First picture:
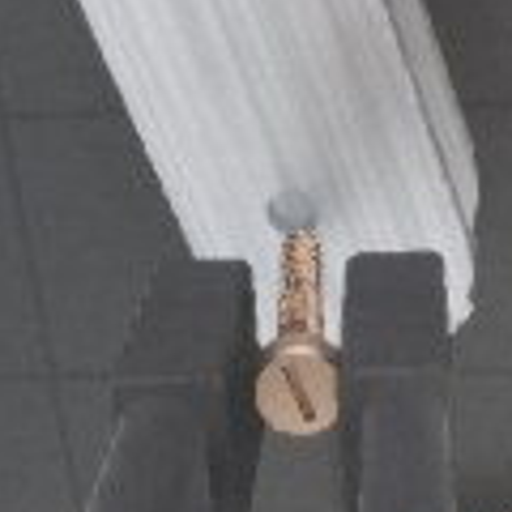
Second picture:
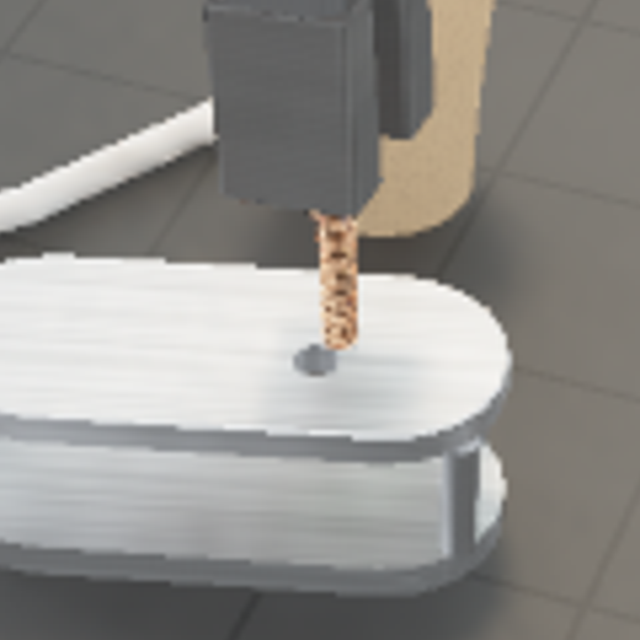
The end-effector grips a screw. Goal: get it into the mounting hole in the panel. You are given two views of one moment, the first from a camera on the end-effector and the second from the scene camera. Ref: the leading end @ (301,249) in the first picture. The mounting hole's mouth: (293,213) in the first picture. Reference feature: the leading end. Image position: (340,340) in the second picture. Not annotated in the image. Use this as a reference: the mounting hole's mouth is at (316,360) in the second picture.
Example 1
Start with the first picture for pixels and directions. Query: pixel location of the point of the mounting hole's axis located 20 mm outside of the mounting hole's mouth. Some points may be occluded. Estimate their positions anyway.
(268,293)
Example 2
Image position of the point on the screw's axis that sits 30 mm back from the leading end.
(300,360)
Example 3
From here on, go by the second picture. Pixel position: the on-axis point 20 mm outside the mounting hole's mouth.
(315,242)
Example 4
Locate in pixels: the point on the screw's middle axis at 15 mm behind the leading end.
(337,241)
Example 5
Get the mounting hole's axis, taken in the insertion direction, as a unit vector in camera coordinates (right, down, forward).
[0.00, 0.77, 0.64]
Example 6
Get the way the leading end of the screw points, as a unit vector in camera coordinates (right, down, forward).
[0.02, 0.86, 0.52]
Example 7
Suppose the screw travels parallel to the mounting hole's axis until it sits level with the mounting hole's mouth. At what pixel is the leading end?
(340,360)
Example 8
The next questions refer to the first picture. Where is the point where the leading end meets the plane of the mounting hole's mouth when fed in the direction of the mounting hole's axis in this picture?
(304,236)
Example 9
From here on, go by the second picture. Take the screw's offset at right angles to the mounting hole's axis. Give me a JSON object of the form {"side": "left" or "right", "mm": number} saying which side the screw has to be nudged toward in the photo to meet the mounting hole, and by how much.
{"side": "left", "mm": 3.2}
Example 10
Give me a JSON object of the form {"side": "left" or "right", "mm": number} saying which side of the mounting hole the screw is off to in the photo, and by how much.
{"side": "right", "mm": 3.2}
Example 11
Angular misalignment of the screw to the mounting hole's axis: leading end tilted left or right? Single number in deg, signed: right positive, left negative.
1
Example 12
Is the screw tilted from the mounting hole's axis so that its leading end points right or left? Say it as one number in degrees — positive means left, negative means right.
-1
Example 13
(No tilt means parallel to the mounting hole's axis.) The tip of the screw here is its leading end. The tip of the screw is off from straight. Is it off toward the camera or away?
toward
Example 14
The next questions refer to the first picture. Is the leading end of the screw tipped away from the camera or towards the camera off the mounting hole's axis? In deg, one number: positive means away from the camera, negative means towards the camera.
7
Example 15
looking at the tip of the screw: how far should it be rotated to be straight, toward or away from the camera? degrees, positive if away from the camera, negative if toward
-7°
